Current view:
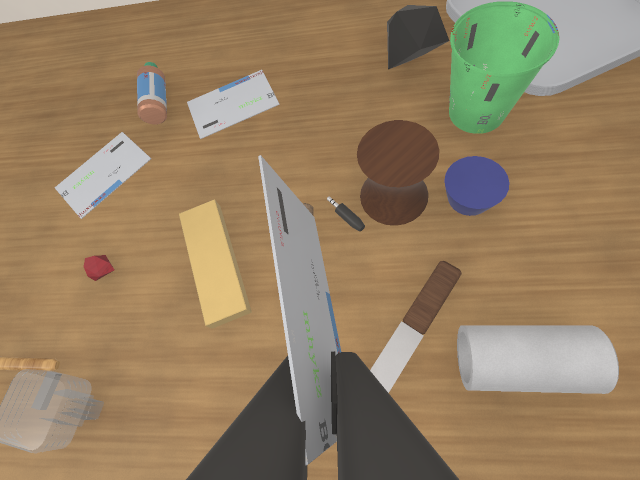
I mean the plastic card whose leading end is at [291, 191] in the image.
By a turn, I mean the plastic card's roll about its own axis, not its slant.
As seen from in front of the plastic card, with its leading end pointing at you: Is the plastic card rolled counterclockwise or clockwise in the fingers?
clockwise
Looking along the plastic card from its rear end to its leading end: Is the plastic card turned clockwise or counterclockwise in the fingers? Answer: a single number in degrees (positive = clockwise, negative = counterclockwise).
-17.2
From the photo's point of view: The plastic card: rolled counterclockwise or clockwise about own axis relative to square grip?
counterclockwise
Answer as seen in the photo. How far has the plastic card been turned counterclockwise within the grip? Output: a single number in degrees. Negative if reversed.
17.2
